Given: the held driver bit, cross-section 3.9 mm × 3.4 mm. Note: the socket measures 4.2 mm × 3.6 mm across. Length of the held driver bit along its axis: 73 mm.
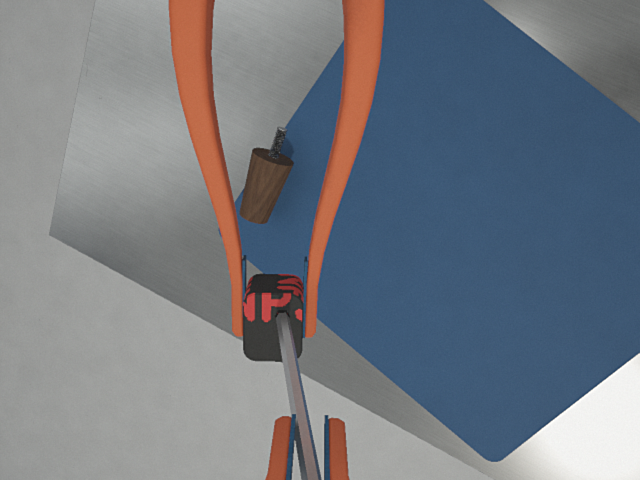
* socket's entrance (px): (282, 316)
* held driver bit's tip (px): (282, 317)
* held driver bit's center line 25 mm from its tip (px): (291, 367)
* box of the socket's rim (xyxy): [275, 310, 289, 321]
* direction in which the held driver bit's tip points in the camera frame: [-0.16, -0.38, 0.91]
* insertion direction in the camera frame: [-0.04, -0.30, 0.95]
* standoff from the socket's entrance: 1 mm
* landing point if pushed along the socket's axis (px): (282, 316)
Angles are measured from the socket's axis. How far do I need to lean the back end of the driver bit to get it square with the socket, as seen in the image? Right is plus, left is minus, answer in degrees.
-7°
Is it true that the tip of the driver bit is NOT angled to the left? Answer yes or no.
no
